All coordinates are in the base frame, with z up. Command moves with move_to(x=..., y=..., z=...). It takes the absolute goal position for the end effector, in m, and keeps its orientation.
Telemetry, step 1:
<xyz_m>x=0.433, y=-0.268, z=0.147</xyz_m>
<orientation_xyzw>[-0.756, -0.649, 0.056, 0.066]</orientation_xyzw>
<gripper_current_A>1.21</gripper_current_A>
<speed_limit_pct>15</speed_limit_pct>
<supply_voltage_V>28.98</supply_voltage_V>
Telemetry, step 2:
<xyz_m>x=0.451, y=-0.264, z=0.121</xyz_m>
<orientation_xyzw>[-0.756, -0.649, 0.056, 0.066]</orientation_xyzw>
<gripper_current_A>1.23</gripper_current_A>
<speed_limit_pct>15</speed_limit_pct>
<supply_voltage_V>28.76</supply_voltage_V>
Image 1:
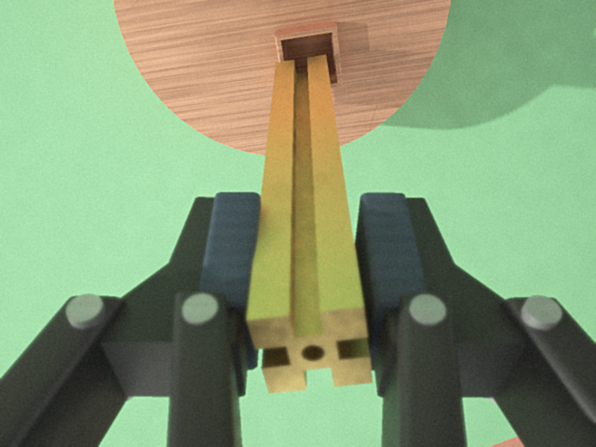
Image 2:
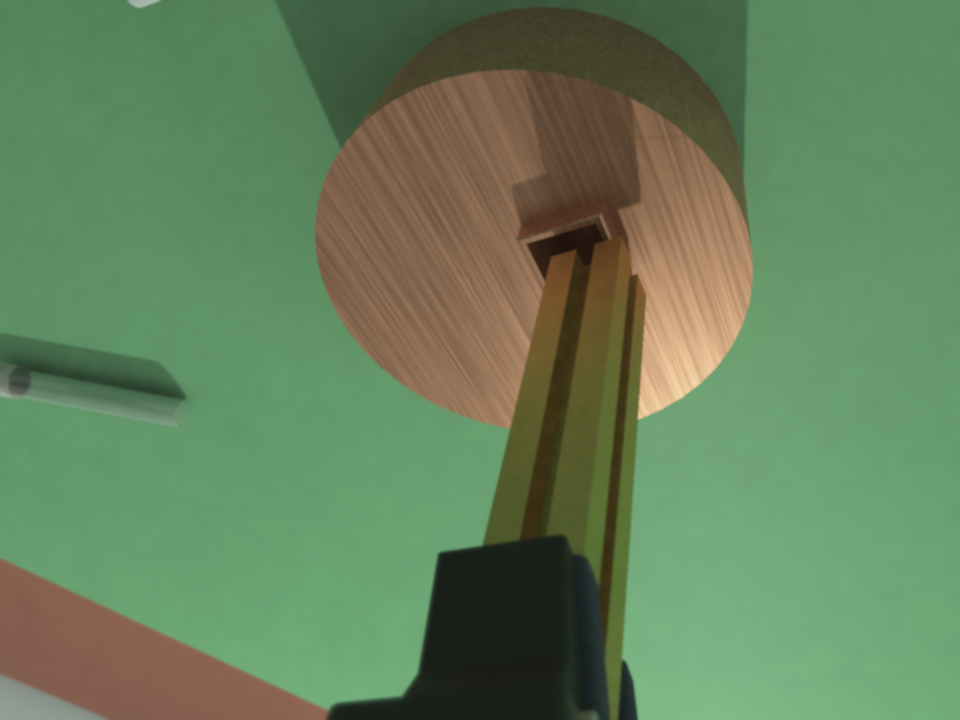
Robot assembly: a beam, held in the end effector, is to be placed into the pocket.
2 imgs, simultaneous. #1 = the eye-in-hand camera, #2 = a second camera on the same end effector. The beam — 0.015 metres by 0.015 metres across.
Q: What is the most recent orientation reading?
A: [-0.756, -0.649, 0.056, 0.066]
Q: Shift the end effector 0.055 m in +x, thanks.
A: move_to(x=0.506, y=-0.264, z=0.121)
